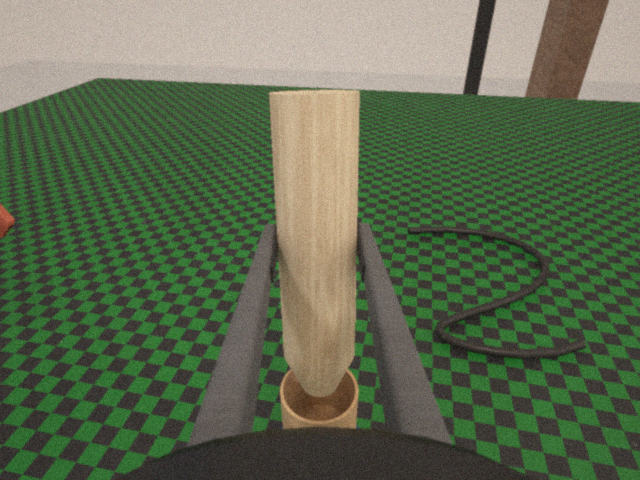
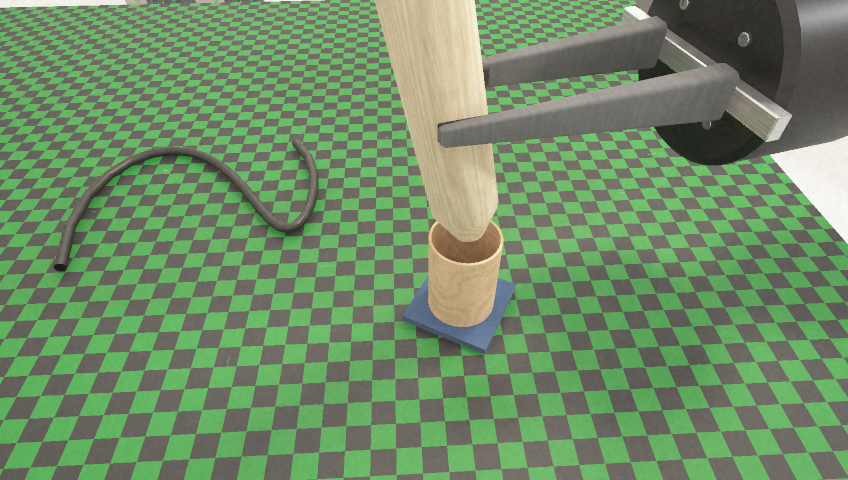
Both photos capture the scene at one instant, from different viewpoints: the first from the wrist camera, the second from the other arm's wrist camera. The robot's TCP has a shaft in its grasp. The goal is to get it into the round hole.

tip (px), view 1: x=319, y=385
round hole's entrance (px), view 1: x=319, y=388
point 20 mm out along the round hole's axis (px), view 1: x=318, y=358
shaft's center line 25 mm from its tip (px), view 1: x=319, y=337
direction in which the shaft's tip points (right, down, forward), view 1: [0.02, 0.93, 0.38]
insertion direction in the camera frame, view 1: [0.01, 0.83, 0.56]
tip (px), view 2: x=469, y=230
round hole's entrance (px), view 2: x=465, y=237
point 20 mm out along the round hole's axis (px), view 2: x=468, y=205
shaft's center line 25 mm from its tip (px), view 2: x=461, y=191
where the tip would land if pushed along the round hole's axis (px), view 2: x=468, y=236
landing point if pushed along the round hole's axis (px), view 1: x=319, y=391
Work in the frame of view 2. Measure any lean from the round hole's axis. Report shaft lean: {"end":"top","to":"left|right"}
{"end":"top","to":"left"}
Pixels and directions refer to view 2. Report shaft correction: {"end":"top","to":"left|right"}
{"end":"top","to":"right"}
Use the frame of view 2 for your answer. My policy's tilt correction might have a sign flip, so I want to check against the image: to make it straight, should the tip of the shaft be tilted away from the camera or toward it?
The tip should be tilted toward the camera.
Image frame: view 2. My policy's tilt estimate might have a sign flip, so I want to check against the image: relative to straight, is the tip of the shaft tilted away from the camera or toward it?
The tip is tilted away from the camera.
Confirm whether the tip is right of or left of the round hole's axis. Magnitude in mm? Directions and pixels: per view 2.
1.2 mm right
